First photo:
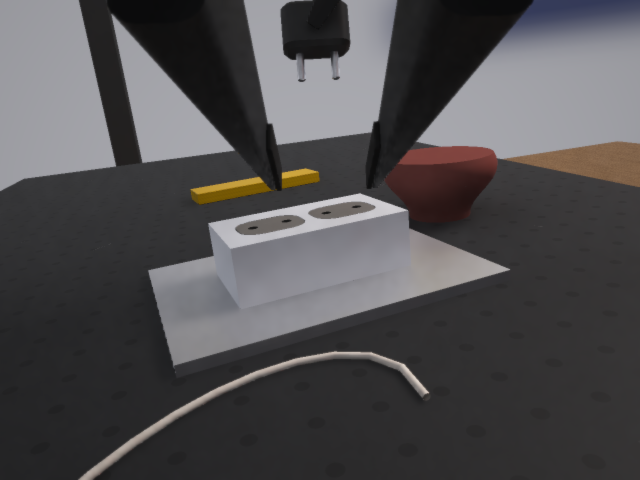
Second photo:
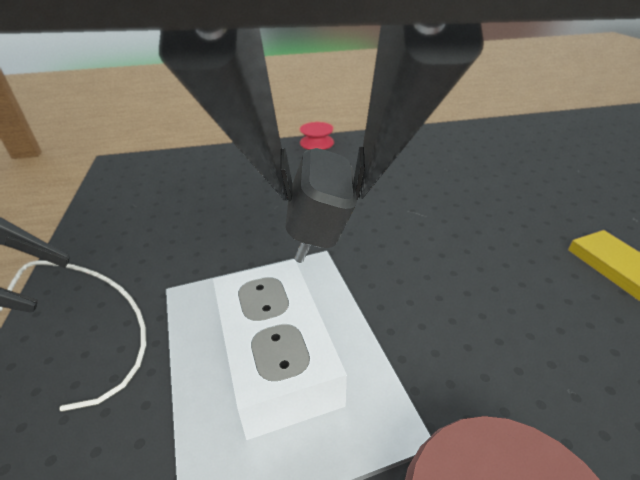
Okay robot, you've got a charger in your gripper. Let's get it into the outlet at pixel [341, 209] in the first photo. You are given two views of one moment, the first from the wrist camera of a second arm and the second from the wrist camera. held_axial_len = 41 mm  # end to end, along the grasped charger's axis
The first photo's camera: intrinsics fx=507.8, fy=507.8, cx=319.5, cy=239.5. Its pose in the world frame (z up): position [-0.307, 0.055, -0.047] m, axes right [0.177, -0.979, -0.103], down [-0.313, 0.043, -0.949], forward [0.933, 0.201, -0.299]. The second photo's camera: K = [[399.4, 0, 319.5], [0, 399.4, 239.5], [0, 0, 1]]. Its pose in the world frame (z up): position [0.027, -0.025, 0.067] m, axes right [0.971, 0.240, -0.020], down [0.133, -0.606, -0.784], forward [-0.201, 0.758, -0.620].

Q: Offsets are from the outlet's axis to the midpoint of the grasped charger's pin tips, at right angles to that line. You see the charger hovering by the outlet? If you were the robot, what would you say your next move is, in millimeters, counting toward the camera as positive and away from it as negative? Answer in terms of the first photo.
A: +14 mm
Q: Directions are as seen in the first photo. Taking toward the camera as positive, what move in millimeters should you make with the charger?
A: 14 mm
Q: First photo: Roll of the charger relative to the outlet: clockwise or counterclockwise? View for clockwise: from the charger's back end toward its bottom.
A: clockwise
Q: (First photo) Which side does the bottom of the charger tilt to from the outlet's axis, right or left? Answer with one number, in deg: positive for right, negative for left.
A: -1
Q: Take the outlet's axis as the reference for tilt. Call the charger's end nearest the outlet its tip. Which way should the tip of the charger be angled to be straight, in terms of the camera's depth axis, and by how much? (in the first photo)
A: Away from the camera, 21°
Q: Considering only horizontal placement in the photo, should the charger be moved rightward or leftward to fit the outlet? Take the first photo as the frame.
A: It should be moved rightward.
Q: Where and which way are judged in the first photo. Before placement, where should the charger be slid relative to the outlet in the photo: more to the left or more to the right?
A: It should be slid more to the right.
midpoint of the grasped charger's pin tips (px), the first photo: [319, 79]
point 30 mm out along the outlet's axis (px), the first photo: [336, 156]
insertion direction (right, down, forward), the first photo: [0.10, 0.95, 0.30]
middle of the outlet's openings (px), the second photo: [279, 350]
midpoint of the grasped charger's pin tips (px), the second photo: [299, 245]
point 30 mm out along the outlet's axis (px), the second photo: [275, 314]
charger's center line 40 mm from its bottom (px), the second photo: [330, 173]
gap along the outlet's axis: 71 mm
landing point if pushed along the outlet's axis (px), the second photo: [306, 343]
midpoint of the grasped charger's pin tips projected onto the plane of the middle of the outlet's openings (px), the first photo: [331, 204]
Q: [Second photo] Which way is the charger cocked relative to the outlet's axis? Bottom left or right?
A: left
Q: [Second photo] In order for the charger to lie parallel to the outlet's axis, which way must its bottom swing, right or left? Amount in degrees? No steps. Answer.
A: right, 20°
